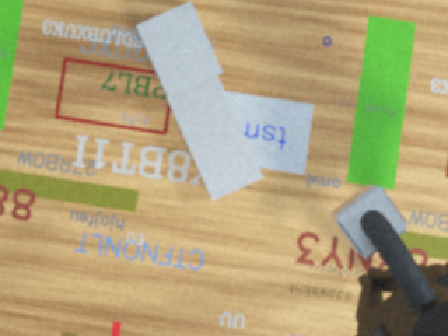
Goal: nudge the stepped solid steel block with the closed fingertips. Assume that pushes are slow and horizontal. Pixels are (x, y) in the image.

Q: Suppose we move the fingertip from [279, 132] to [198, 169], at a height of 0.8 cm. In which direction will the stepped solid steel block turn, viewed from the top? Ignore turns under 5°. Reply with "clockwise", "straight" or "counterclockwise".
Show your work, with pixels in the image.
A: In the image, it goes mostly left.
The center of mass is at [187, 74].
The push's line passes below the center of mass.
Pushing left, below the center of mass, turns it clockwise.
Answer: clockwise
